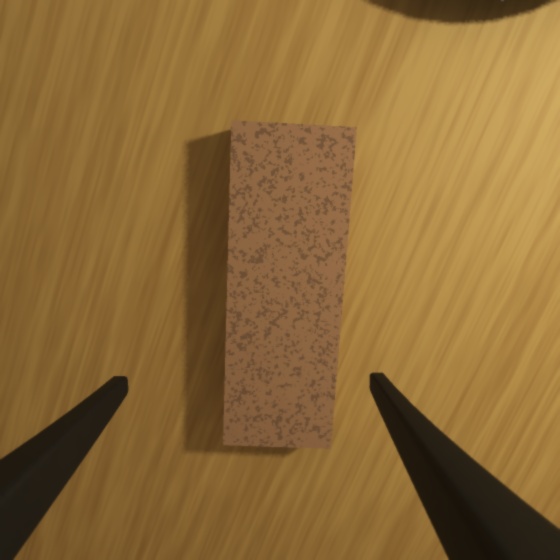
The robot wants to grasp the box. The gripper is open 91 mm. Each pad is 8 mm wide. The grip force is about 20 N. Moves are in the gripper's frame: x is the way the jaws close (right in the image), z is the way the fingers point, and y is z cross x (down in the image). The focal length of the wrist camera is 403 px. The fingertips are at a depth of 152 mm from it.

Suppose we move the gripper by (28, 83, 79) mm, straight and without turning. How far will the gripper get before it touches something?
All the way

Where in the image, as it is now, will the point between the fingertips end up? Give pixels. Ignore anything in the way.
(305, 451)

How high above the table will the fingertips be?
41 mm
